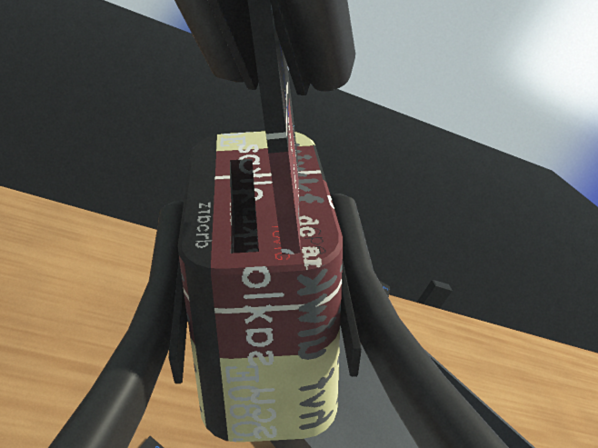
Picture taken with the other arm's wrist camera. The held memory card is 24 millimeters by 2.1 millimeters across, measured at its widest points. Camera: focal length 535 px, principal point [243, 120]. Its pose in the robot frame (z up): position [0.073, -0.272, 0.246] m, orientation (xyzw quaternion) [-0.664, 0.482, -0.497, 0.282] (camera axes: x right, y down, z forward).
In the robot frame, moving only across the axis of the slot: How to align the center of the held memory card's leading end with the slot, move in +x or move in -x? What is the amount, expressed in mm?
12.4 mm +x
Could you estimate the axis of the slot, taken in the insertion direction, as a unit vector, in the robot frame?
[0.09, -0.43, -0.90]
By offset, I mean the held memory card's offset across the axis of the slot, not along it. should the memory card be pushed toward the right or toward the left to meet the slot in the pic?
toward the left
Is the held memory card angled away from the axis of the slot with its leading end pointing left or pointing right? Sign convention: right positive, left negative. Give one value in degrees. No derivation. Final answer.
+5
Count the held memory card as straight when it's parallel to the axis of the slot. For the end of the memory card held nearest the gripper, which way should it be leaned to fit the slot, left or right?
right
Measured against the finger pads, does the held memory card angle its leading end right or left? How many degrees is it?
6 deg right
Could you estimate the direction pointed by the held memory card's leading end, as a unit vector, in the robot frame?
[0.03, -0.51, -0.86]
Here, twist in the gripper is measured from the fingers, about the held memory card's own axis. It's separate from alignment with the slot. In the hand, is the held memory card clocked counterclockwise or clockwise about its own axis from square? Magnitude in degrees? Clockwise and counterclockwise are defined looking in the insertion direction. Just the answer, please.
19 deg counterclockwise
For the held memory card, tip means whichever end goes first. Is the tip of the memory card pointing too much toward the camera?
Yes
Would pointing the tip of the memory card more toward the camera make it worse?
Yes
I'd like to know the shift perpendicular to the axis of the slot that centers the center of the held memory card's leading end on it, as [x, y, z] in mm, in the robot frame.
[12.4, 7.2, -2.3]
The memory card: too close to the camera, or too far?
Too close
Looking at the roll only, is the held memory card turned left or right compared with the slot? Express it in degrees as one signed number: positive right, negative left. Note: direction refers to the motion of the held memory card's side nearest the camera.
-6
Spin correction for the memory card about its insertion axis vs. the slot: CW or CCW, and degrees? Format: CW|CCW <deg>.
CCW 6
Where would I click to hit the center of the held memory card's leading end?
[291, 199]
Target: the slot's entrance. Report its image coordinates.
[242, 199]
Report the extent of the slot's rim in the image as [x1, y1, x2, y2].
[229, 158, 259, 253]
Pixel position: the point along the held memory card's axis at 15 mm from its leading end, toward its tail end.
[278, 94]
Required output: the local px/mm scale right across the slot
6.2
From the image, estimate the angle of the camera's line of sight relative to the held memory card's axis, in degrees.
59
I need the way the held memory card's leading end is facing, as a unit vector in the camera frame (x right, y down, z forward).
[0.14, 0.92, 0.38]
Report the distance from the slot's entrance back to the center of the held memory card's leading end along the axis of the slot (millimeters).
8.4
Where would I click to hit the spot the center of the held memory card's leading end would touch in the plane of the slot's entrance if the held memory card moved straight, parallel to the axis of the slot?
[292, 249]
